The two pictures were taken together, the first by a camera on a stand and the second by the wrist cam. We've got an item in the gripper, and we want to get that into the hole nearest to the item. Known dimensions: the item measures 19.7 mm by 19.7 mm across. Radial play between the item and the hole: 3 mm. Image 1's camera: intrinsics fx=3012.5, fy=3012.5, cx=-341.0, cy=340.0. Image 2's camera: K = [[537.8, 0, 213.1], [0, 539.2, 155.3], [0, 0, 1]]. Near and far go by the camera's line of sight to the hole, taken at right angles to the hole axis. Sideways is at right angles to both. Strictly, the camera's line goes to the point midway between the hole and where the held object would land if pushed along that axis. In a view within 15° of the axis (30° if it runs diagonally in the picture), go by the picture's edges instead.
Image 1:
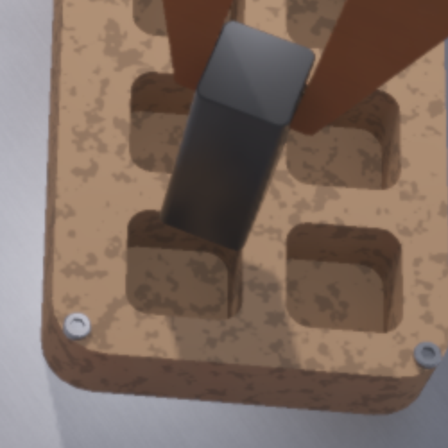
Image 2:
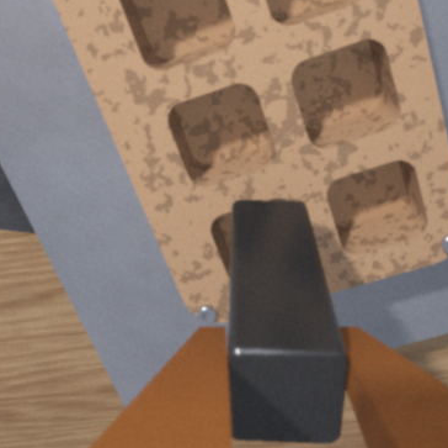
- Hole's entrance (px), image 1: (184, 264)
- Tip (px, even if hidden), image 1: (214, 200)
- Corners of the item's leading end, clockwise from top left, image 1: (188, 150), (269, 181), (240, 252), (158, 220)
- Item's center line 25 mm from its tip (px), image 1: (231, 147)
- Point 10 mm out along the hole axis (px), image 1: (192, 244)
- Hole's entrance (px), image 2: (261, 244)
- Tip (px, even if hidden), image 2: (268, 233)
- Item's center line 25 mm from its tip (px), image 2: (273, 287)
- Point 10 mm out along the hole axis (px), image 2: (263, 261)
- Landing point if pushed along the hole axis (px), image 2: (264, 212)
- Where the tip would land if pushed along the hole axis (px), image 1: (204, 227)
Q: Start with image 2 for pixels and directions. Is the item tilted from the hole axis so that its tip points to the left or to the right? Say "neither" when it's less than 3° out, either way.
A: neither
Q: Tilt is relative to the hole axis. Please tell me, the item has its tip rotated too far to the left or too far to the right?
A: Too far to the right.
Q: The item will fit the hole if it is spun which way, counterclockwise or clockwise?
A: counterclockwise
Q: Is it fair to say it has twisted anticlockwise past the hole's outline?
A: No
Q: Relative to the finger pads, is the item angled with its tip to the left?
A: No
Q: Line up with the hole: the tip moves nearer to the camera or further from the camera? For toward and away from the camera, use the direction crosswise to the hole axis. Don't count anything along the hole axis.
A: Further
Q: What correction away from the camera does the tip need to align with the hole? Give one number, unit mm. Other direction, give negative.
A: +10
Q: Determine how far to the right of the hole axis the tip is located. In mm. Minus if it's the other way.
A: +2
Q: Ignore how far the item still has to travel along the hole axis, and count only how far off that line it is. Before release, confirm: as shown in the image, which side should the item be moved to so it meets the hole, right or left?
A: Left
